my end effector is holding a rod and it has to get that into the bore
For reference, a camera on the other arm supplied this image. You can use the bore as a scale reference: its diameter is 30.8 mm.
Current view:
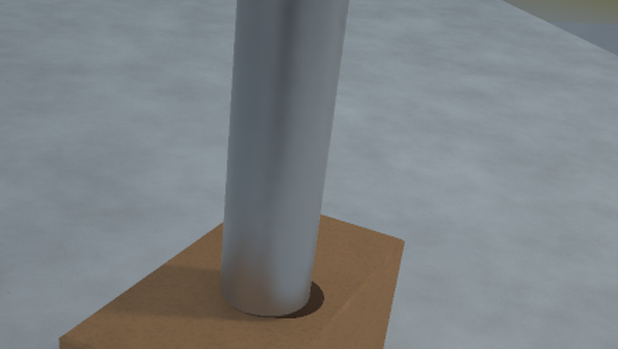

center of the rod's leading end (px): [264, 295]
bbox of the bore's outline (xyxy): [234, 270, 324, 318]
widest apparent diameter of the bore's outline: 90 px
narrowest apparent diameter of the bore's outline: 47 px
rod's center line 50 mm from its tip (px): [277, 156]
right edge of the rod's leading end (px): [302, 299]
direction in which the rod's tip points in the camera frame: [-0.11, 0.83, 0.55]
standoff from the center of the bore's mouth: 0.5 mm
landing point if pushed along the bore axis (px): [264, 297]
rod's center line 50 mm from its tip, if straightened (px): [277, 156]

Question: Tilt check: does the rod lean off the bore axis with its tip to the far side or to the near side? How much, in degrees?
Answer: 0°

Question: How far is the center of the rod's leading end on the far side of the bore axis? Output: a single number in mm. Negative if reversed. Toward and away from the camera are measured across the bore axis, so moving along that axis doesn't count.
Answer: -3.2

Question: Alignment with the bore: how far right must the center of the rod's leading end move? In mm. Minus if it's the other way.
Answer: 5.1
